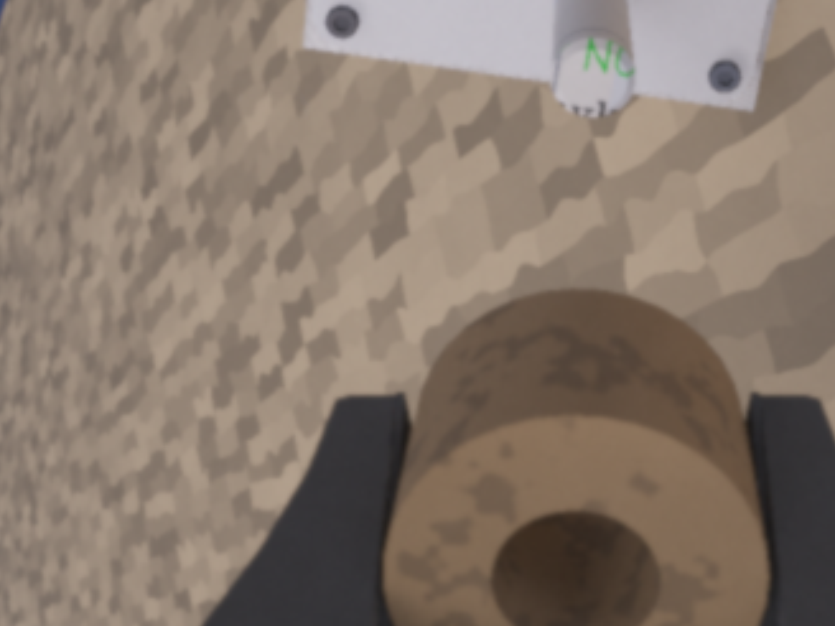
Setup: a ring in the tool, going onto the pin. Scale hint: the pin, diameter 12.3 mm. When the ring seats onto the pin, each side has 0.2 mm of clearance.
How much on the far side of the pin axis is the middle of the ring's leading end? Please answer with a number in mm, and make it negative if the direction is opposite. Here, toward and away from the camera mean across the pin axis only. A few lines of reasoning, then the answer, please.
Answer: Leading end at (579, 433), pin at (593, 81)
Gap along the axis ≈ 87.7 mm
Pushed straight on, it lands at (578, 76)
Its miss has a component of 4.7 px nearer to the camera
Scale that way ≈ 6.54 px/mm
Offset = 4.7 / 6.54 = 0.7 mm
Answer: -0.7
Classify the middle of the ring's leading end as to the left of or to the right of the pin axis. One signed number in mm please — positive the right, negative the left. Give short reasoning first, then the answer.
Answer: Leading end at (579, 433), pin at (593, 81)
Gap along the axis ≈ 87.7 mm
Pushed straight on, it lands at (578, 76)
Its miss has a component of 14.8 px to the left
Scale that way ≈ 7.0 px/mm
Offset = 14.8 / 7.0 = 2.1 mm
Answer: -2.1
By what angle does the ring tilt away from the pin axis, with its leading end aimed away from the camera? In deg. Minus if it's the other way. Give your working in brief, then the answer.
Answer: If it were straight, the ring would be seen about 35° from end-on
It's seen about 33° from end-on
Its tail end leans 35 - 33 = 2° nearer to the camera, so its leading end points further from the camera
Answer: 2
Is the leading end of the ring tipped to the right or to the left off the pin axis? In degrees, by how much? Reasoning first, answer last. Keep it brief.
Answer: Leading end at (579, 433)
10 mm back along its center line: (577, 501)
If it were straight, that would be at (579, 504)
The difference has a component of 1.9 px to the left
At about 12.35 px/mm, that's 1.9 / 12.35 = 0.2 mm
Its tail end leans asin(0.2 / 10) = 1° that way, so its leading end points to the right
Answer: Right, 1°
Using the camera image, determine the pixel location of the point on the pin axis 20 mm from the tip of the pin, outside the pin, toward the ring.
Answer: (594, 136)
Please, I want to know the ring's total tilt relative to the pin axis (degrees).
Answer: 2°
